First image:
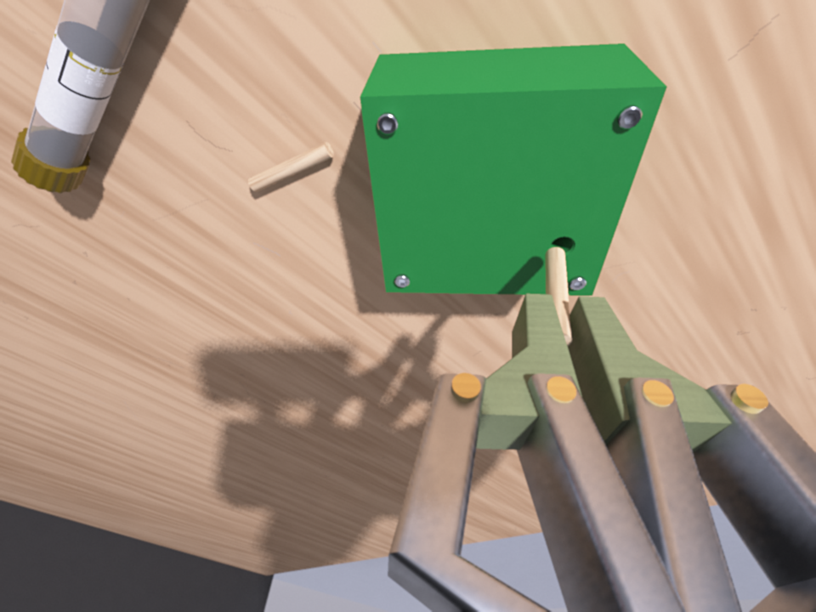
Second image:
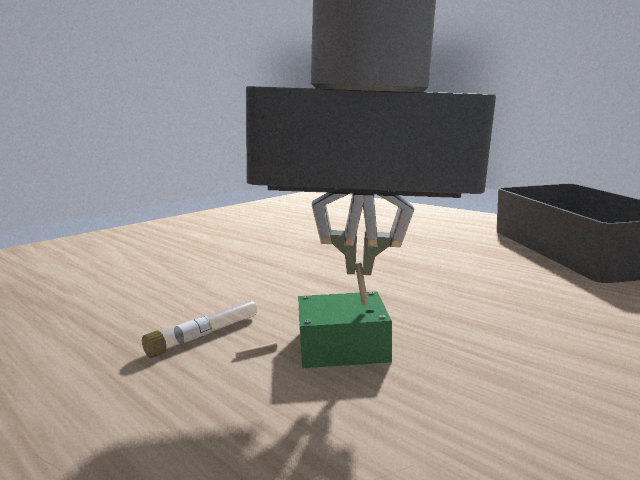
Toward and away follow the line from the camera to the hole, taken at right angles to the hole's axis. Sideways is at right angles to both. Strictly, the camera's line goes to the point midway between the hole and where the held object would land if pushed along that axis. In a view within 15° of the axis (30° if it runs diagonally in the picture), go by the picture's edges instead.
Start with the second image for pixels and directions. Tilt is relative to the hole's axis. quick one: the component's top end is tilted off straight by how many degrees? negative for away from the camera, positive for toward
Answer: -2°

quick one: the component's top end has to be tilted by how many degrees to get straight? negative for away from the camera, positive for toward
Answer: +2°

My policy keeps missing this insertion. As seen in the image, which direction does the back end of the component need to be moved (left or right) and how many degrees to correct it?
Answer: Right, 8 degrees

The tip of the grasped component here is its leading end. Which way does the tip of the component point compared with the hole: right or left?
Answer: Right

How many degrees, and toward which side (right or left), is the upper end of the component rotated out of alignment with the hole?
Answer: 8° to the left

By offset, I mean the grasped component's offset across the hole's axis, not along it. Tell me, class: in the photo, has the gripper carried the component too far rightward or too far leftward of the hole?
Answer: It has carried it too far leftward.

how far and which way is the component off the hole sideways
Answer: 3 mm left

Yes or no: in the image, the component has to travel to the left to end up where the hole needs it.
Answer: No

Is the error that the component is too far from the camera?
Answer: Yes
